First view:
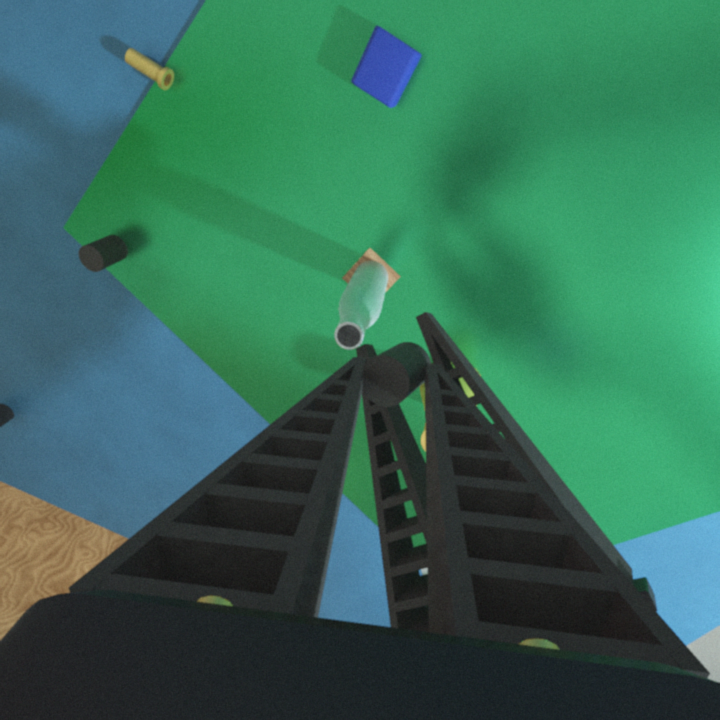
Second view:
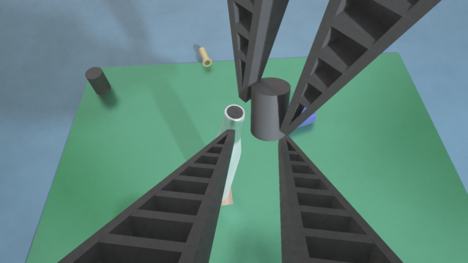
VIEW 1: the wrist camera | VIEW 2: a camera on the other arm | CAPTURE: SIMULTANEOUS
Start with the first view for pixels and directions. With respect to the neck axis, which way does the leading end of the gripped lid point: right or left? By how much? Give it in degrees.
right, 20°

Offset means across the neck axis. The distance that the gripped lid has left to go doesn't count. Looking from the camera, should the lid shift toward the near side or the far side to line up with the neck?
Near side

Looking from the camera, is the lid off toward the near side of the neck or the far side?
Far side

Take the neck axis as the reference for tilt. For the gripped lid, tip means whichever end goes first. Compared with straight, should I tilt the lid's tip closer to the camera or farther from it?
Closer to the camera.

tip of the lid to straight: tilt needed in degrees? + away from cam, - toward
-5°
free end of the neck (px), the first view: (348, 336)
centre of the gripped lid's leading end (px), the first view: (408, 364)
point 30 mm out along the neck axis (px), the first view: (336, 367)
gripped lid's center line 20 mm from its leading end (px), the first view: (387, 378)
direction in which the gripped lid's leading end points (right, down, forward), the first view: [0.42, -0.22, 0.88]
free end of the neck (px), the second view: (235, 112)
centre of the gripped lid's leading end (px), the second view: (268, 130)
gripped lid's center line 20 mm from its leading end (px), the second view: (270, 92)
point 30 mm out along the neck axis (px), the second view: (244, 69)
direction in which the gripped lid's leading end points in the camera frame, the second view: [0.02, 0.80, 0.59]
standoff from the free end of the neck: 11.8 mm
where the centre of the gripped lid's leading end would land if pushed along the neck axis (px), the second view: (262, 144)
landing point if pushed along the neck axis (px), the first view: (409, 352)

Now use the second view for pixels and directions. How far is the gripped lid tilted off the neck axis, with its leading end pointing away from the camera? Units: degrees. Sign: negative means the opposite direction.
-16

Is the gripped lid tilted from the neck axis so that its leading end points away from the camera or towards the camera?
towards
